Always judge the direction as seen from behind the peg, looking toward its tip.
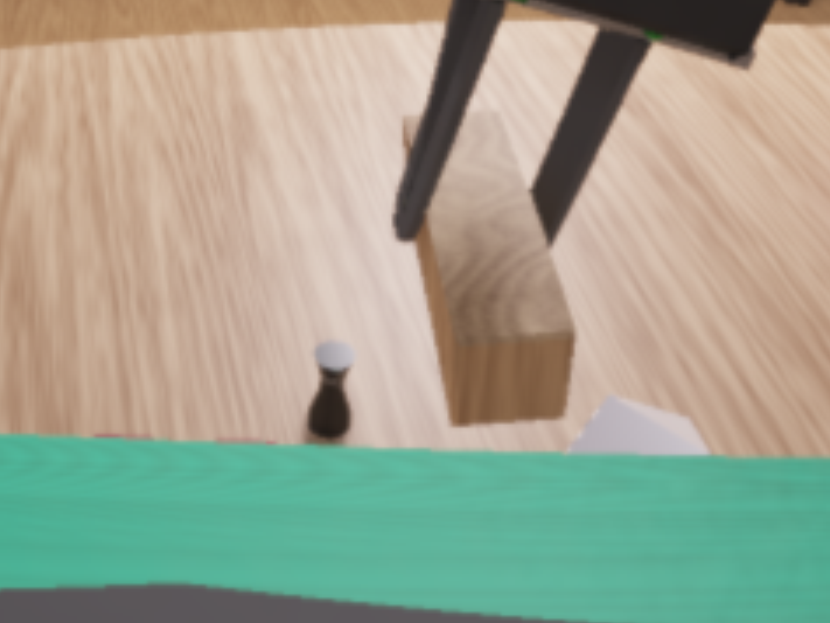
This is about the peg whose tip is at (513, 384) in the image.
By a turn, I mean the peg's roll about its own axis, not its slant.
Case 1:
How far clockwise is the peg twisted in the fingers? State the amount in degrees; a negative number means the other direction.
18
